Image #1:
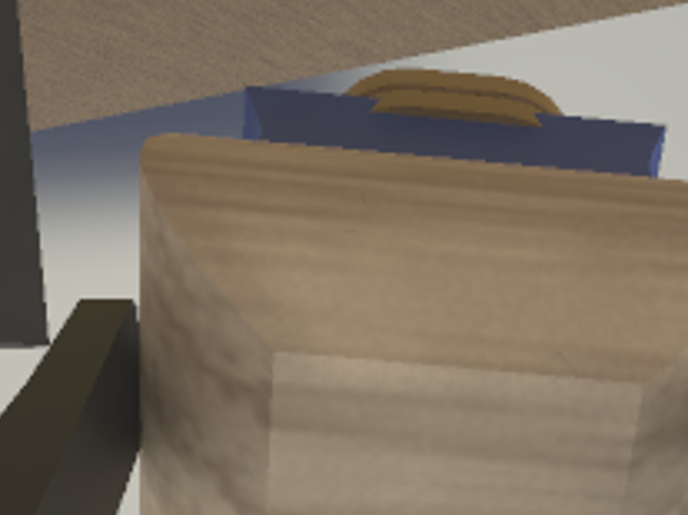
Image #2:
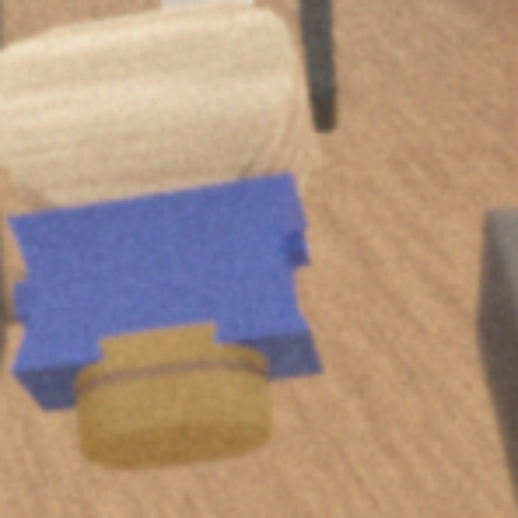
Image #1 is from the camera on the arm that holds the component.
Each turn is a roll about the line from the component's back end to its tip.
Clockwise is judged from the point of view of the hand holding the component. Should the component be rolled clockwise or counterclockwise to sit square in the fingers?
Counterclockwise

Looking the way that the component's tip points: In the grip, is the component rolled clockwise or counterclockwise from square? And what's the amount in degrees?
5° clockwise

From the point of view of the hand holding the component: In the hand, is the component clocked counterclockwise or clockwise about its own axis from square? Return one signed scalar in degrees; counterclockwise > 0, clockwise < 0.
-5

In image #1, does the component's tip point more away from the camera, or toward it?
Away

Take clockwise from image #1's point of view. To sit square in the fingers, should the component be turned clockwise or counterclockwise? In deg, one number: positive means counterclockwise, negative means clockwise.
5
